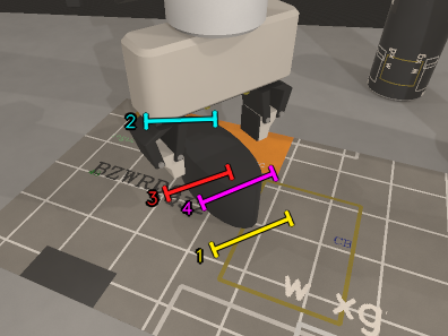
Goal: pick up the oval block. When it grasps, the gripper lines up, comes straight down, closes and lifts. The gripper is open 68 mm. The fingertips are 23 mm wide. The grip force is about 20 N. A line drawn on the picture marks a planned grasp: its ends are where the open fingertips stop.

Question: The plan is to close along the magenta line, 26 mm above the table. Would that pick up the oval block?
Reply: Yes
